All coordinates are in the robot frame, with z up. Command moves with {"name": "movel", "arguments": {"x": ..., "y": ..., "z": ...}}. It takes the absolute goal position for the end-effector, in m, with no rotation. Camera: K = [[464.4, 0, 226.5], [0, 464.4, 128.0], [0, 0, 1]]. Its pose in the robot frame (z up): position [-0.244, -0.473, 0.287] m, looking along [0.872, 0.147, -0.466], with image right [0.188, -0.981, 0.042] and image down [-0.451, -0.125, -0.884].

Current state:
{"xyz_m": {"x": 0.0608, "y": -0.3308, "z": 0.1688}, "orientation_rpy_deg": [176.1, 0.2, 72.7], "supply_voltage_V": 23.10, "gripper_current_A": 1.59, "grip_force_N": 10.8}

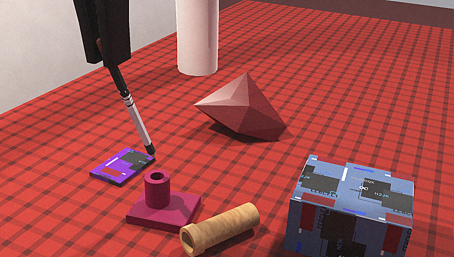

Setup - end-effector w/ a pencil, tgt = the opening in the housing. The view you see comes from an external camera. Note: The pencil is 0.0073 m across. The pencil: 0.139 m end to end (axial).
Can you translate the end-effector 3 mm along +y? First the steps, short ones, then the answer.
Now at {"x": 0.0608, "y": -0.3308, "z": 0.1688}
Move by {"x": 0.0000, "y": 0.0030, "z": 0.0000}
x: 0.0608 + 0.0000 = 0.0608
y: -0.3308 + 0.0030 = -0.3278
z: 0.1688 + 0.0000 = 0.1688
Answer: {"name": "movel", "arguments": {"x": 0.0608, "y": -0.3278, "z": 0.1688}}
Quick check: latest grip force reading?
10.8 N
